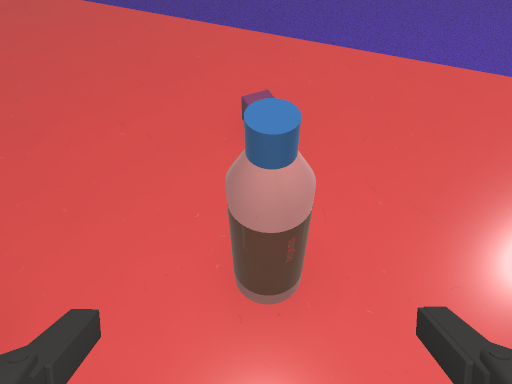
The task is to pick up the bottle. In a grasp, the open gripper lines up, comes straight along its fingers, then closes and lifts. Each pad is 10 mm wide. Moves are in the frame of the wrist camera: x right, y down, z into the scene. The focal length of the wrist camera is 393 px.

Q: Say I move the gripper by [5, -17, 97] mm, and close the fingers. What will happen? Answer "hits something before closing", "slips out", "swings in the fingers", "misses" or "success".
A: slips out

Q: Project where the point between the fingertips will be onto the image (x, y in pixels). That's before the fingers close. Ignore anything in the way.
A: [265, 236]

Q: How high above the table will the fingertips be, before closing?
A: 87 mm
